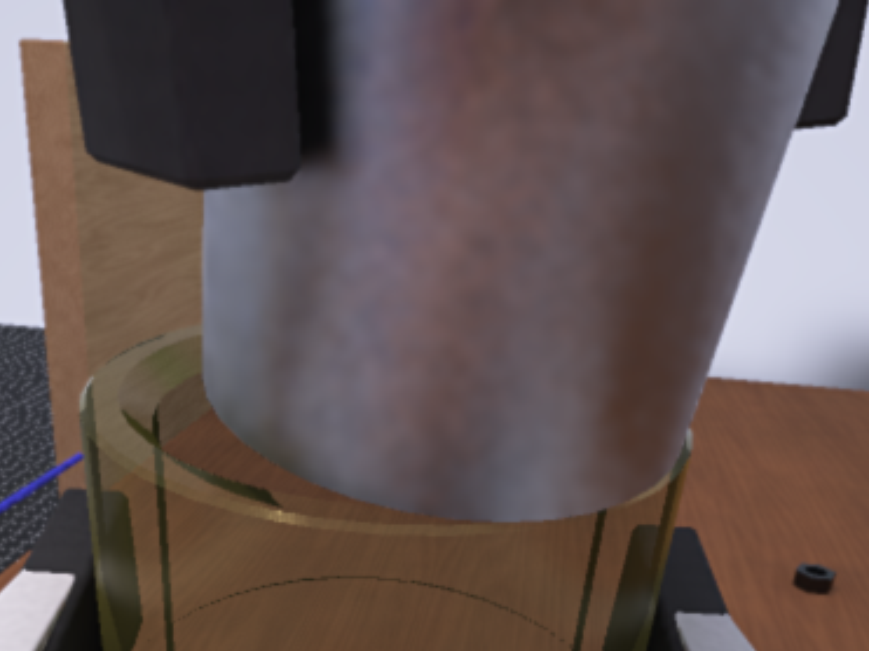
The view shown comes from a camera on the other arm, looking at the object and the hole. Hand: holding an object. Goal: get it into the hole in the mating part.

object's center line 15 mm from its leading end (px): (487, 132)

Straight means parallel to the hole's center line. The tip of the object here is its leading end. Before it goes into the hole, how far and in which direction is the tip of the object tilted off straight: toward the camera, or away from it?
7.5° away from the camera
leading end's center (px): (444, 384)
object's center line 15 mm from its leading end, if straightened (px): (468, 124)
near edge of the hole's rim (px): (373, 488)

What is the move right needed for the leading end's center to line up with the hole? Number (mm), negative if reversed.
-3.6
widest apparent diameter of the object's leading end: 484 px
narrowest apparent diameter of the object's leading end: 221 px
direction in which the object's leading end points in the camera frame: [-0.11, 0.79, 0.60]

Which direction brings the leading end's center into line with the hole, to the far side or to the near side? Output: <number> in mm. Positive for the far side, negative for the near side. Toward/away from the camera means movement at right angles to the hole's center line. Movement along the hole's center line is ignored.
+4.5
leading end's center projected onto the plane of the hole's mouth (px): (441, 418)
